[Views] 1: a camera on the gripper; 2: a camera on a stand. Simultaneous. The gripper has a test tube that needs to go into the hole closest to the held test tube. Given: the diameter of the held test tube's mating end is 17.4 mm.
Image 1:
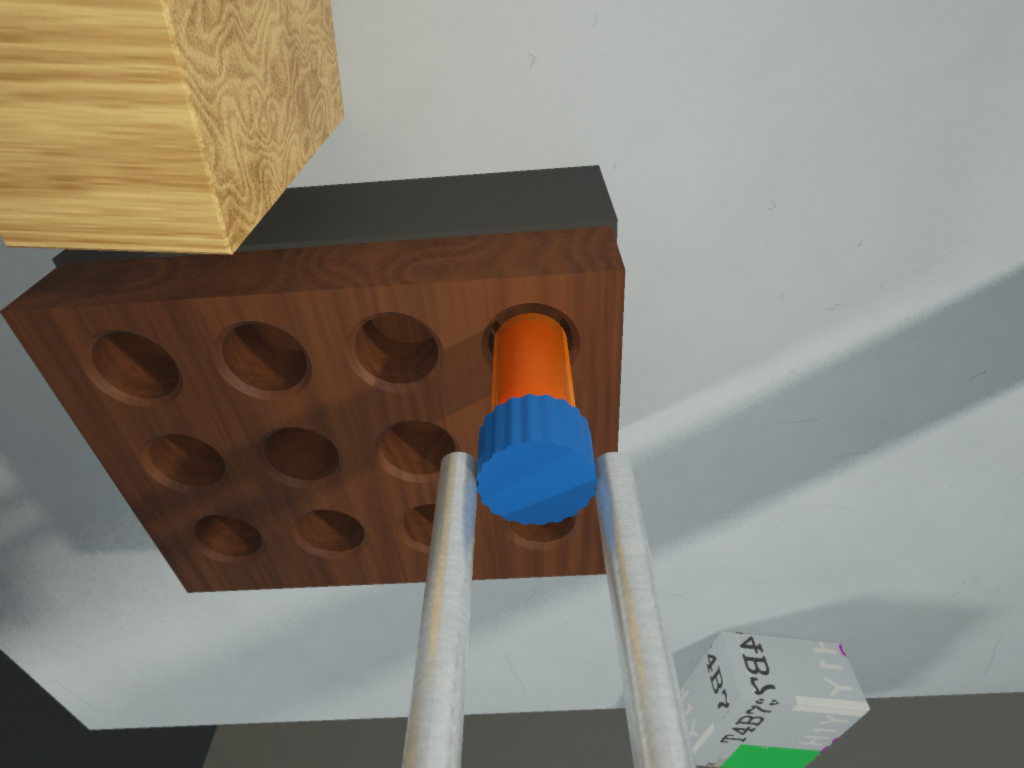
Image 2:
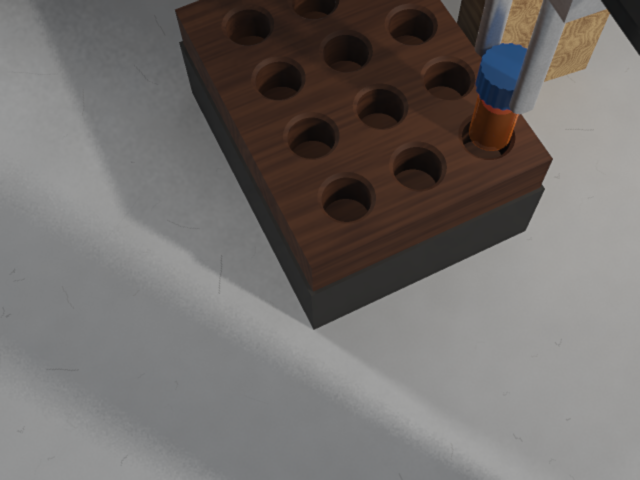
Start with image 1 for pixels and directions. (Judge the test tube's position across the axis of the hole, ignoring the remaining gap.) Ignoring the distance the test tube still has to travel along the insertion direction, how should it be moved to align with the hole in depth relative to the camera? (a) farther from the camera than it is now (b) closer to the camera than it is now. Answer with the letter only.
a
